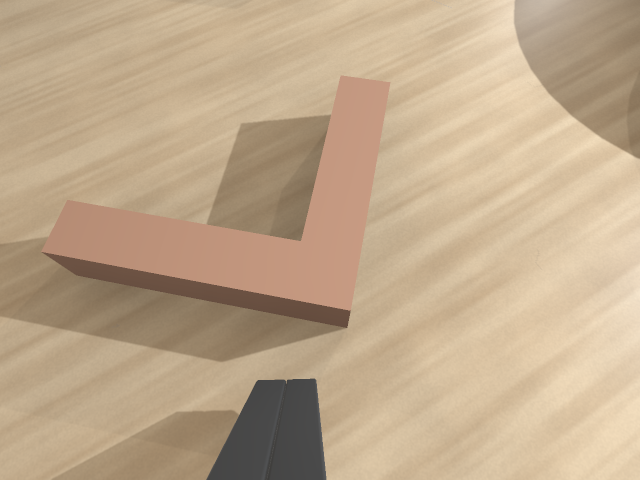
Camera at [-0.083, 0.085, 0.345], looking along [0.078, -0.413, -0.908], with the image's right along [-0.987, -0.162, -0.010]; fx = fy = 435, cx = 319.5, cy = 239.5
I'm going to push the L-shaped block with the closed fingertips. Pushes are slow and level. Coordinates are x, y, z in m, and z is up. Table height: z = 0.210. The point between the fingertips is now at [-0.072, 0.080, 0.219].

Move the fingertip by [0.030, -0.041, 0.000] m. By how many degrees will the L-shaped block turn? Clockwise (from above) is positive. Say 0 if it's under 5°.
14

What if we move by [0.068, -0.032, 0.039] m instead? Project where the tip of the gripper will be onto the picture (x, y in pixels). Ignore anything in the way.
[14, 204]

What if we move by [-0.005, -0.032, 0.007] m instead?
[323, 294]

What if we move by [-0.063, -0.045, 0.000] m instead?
[519, 292]
